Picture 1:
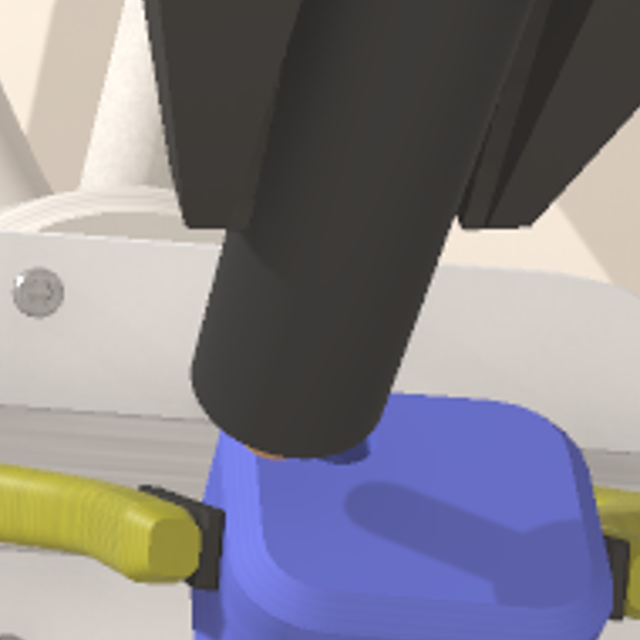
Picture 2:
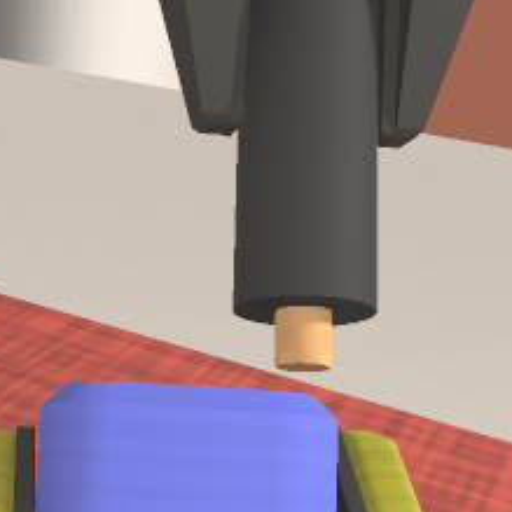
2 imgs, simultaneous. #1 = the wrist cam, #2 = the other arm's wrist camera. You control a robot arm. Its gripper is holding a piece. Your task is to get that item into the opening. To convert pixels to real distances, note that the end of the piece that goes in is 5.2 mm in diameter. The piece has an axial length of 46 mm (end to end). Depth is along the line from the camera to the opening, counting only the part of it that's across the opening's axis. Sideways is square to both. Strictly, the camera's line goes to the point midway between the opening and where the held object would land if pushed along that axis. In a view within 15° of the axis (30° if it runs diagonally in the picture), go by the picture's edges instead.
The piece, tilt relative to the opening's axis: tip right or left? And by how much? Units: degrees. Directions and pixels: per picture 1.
Left, 1°
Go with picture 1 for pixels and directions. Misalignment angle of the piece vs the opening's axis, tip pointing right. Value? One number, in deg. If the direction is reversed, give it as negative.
-1
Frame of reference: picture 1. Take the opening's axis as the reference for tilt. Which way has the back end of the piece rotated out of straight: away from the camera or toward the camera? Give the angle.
Toward the camera, 2°
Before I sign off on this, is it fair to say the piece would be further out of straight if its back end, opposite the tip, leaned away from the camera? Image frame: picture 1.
No
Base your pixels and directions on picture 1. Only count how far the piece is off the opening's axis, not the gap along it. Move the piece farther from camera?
Yes
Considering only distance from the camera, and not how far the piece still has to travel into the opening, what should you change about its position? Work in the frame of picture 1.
Move it farther from the camera
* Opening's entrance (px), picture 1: [334, 433]
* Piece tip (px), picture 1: [272, 432]
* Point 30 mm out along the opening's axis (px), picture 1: [433, 117]
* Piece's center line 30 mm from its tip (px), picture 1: [369, 122]
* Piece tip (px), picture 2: [302, 367]
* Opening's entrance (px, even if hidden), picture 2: [249, 394]
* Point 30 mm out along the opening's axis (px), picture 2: [260, 77]
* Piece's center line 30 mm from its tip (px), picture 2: [307, 67]
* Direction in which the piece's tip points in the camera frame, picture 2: [-0.06, 0.98, -0.20]
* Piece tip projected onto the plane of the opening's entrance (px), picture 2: [301, 401]
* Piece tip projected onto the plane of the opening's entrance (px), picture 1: [263, 461]
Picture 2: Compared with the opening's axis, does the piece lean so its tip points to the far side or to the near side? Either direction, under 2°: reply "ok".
Near side
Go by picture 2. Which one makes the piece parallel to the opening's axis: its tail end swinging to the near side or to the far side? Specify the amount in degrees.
Near side, 2°
